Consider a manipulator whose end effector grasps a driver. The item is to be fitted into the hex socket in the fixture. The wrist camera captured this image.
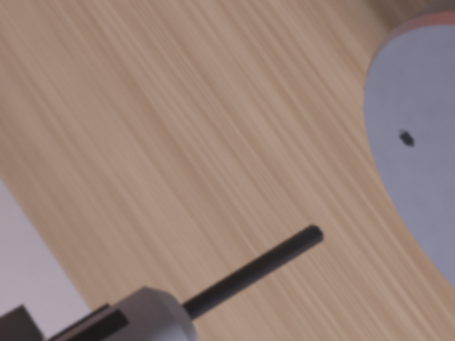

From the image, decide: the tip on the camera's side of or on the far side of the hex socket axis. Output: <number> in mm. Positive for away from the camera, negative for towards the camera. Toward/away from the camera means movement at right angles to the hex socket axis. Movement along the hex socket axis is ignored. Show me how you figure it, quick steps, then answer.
Tip at (318, 231), hex socket at (406, 137)
Gap along the axis ≈ 21.9 mm
Pushed straight in, it lands at (413, 166)
Its miss has a component of 12.3 px away from the camera
Scale that way ≈ 2.66 px/mm
Offset = 12.3 / 2.66 = 4.6 mm
Answer: +4.6
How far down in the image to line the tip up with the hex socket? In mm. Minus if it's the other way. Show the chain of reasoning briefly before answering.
Tip at (318, 231), hex socket at (406, 137)
Gap along the axis ≈ 21.9 mm
Pushed straight in, it lands at (413, 166)
Its miss has a component of 28.0 px down in the image
Scale that way ≈ 5.53 px/mm
Offset = 28.0 / 5.53 = 5.1 mm
Answer: -5.1
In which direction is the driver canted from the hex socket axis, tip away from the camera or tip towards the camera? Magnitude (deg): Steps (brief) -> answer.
If it were straight, the driver would be seen about 70° from end-on
It's seen about 67° from end-on
Its tail end leans 70 - 67 = 3° towards the camera, so its tip points away from the camera
Answer: away, 3°
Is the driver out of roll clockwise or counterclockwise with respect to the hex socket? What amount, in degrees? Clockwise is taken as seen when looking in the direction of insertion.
Hard to tell from this view: somewhere between 15° clockwise and 24° counterclockwise. A closer look or another angle would help.
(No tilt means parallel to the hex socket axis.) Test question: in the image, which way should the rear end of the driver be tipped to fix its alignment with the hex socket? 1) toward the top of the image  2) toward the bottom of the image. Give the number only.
2
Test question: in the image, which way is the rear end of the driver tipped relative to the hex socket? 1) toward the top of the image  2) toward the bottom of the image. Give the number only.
1
